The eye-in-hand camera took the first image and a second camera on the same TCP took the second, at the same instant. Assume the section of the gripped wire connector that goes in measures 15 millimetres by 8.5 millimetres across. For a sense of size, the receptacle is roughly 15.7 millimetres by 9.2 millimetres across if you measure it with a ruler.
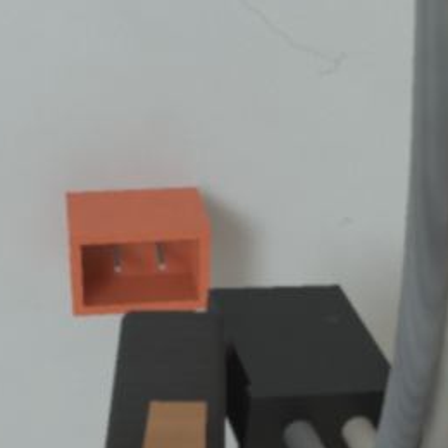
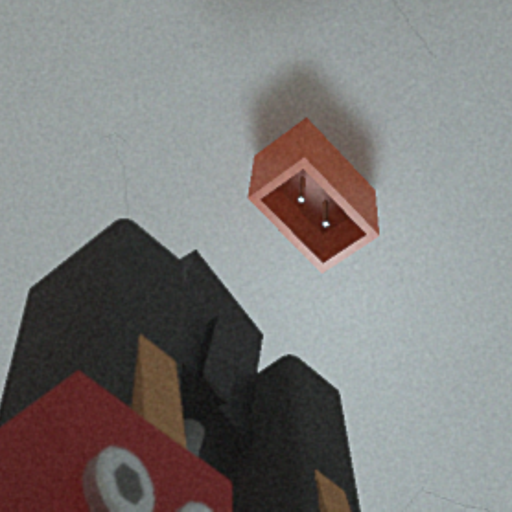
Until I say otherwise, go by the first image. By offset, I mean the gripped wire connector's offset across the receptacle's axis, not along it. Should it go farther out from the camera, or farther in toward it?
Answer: Farther out from the camera, 5.0 mm.
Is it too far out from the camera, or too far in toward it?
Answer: Too far in toward the camera, 5.0 mm.
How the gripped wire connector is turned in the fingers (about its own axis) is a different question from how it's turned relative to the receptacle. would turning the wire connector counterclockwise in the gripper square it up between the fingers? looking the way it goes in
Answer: yes
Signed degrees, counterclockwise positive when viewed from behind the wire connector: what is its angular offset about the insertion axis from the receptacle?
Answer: -4.9
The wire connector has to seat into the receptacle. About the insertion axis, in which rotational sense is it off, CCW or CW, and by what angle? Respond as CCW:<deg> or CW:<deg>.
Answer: CW:4.9
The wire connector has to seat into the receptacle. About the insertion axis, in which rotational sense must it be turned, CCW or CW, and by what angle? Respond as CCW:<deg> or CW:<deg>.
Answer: CCW:4.9
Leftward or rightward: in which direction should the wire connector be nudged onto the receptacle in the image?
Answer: Leftward
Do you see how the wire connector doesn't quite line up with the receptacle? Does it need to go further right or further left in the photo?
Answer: It needs to go further left.
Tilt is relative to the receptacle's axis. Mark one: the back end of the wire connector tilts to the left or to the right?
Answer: right
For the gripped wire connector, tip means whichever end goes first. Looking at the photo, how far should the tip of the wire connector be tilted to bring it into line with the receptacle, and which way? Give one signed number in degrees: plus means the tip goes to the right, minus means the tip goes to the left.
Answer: 4.8°
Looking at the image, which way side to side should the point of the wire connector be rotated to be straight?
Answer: Right
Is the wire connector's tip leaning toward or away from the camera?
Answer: It's leaning toward the camera.
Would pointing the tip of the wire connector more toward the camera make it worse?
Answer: Yes
